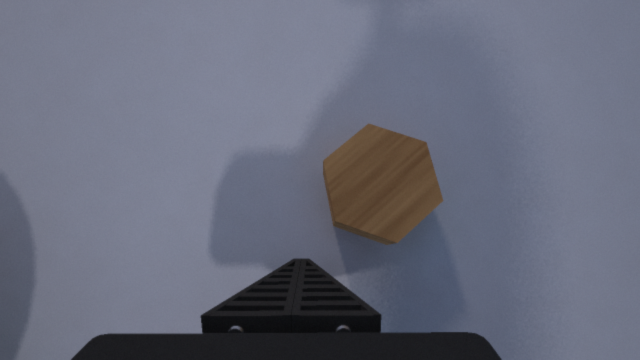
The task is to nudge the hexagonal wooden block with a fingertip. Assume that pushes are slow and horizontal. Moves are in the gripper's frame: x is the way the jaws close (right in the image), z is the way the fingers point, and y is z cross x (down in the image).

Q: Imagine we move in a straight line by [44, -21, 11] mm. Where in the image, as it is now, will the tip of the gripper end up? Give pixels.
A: [382, 227]

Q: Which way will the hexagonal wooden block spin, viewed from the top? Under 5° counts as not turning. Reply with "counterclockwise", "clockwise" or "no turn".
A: counterclockwise

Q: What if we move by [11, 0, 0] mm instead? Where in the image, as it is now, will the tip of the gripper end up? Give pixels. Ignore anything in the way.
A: [323, 273]

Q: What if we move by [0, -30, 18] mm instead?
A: [302, 208]

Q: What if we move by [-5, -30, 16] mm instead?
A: [292, 209]

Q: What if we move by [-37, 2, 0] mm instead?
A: [231, 278]
